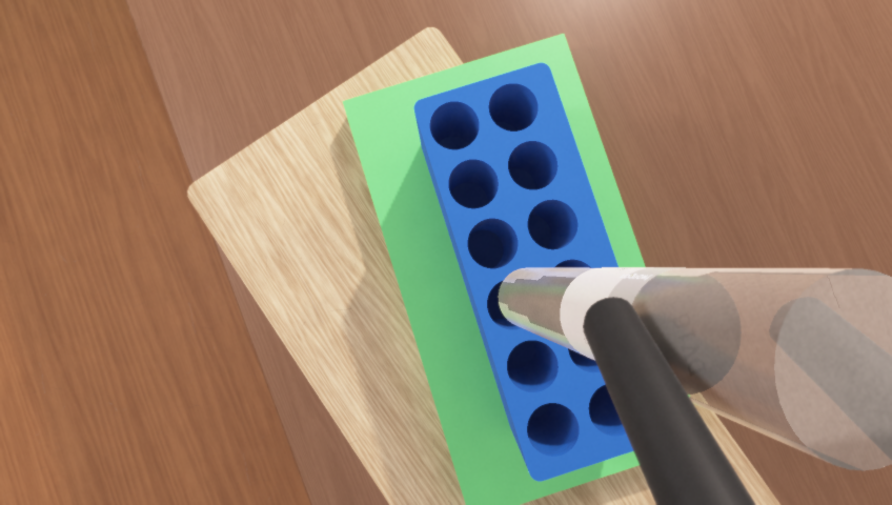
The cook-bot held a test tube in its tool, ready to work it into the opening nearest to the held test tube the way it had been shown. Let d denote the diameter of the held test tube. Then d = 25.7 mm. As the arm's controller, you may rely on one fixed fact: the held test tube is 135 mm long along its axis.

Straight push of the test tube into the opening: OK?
Not yet. Tilt the test tube's tail end 8° left, pivoting on its tip. Move the test tube 5.7 mm down in the image. Then slide it straight in.
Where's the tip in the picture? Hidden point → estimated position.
(526, 297)
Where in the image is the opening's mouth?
(512, 304)
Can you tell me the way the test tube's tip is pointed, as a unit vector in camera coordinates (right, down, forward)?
[-0.14, 0.06, 0.99]
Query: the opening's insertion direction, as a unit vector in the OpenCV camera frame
[0.00, 0.07, 1.00]
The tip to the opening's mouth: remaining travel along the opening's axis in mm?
Hard to tell from nearly end-on: about 26 to 50 mm. A look from the side would help.
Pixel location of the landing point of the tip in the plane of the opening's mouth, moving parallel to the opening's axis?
(511, 293)
